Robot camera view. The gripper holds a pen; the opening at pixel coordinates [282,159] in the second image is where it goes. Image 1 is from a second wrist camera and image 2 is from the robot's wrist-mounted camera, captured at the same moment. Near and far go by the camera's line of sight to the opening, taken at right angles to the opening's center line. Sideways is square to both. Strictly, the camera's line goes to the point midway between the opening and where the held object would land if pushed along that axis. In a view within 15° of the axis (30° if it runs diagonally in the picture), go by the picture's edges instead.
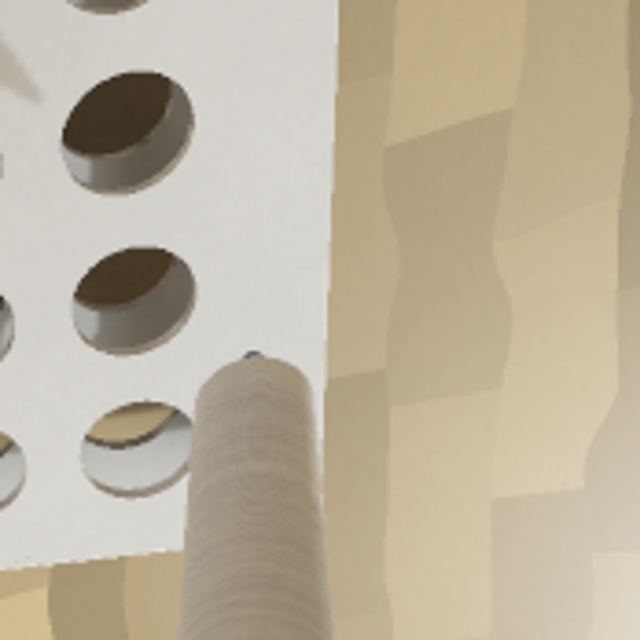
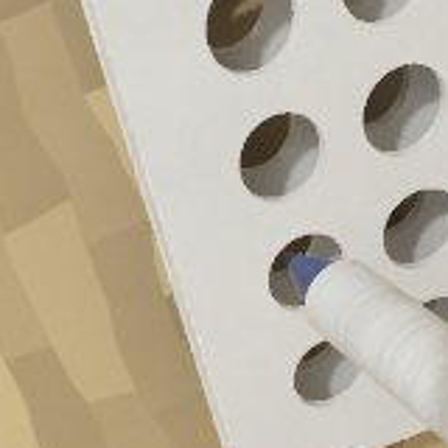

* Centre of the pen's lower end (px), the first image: (252, 354)
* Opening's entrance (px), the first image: (133, 302)
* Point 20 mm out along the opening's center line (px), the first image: (155, 364)
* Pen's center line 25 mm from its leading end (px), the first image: (253, 447)
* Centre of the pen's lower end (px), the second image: (286, 255)
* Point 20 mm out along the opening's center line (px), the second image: (325, 202)
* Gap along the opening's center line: 26.5 mm
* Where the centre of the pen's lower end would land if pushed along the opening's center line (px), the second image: (234, 191)
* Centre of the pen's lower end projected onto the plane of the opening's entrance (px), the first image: (211, 271)

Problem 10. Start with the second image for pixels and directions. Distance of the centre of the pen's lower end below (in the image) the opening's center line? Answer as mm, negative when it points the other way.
4.7

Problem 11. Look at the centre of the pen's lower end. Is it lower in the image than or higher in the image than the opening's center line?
Lower

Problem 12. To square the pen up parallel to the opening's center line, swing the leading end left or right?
Right

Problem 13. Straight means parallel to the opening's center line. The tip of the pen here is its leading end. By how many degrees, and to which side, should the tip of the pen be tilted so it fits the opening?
10° to the right

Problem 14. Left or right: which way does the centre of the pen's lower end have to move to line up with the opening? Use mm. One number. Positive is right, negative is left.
7.7

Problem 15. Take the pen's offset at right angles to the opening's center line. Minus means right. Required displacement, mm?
-7.7 mm
